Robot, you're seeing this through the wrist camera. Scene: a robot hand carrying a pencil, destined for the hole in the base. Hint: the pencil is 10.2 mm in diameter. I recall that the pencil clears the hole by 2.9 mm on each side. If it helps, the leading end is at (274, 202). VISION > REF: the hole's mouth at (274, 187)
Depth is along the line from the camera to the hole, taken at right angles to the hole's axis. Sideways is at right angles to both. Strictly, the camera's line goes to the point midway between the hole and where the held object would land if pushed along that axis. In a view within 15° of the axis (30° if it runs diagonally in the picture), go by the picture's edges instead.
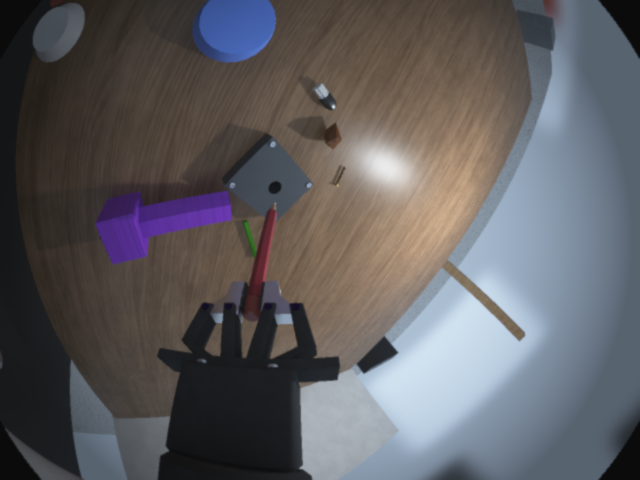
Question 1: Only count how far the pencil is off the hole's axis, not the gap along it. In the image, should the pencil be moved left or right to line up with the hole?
Right

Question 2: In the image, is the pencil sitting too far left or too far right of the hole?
Left

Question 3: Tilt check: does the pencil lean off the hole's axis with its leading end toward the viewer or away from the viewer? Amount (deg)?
away, 17.3°

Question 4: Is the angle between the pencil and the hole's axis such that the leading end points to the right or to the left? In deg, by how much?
right, 21.0°

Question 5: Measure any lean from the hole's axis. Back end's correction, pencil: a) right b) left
a

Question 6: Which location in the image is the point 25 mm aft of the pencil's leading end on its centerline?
(271, 214)

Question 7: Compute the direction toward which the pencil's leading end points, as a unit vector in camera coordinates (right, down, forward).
[-0.06, -0.60, 0.80]

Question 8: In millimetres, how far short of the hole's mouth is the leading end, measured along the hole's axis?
21.8 mm

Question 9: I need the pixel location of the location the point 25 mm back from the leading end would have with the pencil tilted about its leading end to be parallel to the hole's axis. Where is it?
(283, 213)

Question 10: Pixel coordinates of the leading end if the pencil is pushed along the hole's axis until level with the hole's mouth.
(267, 193)
